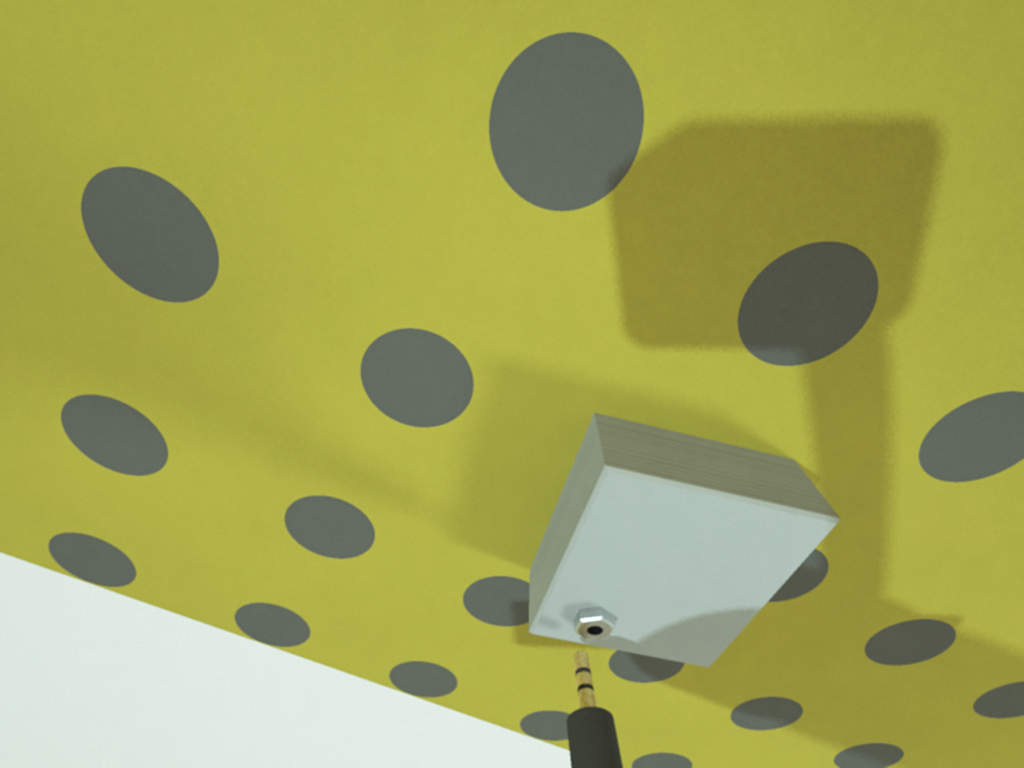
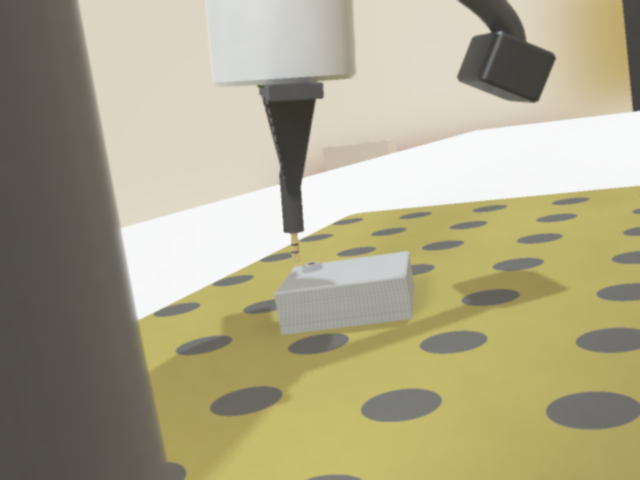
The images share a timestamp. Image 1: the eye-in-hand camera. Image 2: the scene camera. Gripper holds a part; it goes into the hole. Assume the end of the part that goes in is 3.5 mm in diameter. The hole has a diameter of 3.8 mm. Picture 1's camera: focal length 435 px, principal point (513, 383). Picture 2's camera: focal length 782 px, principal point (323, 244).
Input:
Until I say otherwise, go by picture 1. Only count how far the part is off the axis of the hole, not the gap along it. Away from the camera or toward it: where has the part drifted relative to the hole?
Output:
Away from it
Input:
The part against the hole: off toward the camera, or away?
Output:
away
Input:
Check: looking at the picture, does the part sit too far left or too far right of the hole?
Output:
Too far left
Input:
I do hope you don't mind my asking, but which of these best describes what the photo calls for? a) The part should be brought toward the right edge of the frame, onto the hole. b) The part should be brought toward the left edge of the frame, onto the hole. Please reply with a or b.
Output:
a
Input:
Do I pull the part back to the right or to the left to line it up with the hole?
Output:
right
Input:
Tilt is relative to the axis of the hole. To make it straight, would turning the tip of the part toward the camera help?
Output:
Yes
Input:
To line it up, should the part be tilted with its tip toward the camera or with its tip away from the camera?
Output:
Tilt it 5.3° with its tip toward the camera.
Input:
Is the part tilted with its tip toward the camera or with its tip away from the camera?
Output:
It's tilted 5.3° with its tip away from the camera.
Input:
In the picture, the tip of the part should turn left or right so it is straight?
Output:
right
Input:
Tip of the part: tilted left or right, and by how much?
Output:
Left by 3.4°
